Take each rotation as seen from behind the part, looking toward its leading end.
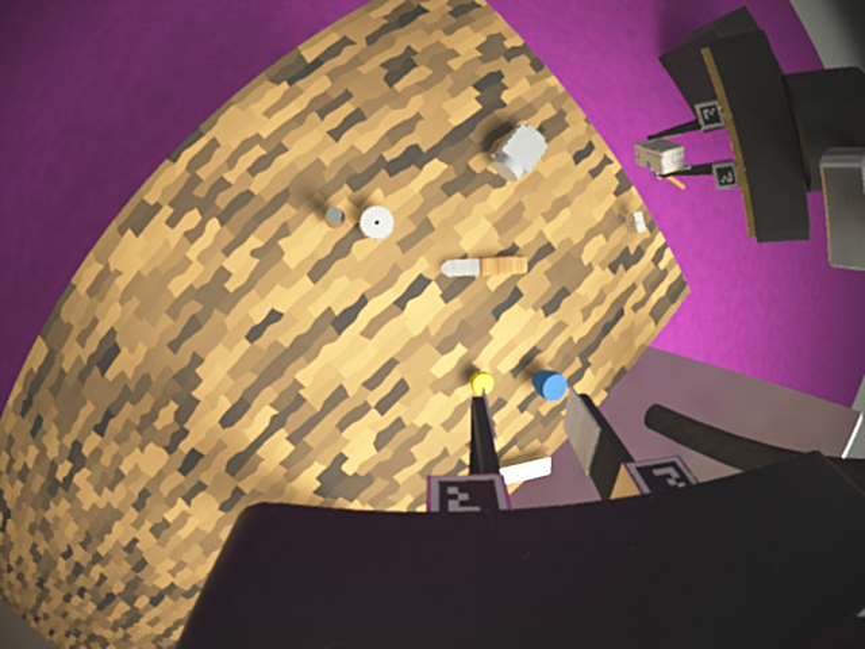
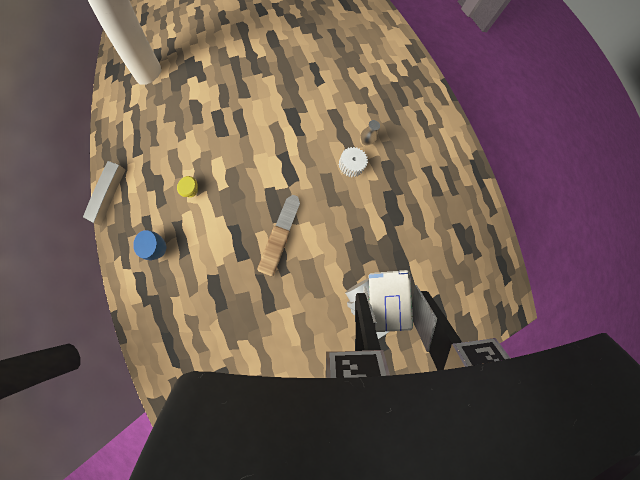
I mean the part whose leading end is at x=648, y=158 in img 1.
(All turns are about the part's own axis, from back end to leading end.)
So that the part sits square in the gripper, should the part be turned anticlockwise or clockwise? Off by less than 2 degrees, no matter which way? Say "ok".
clockwise
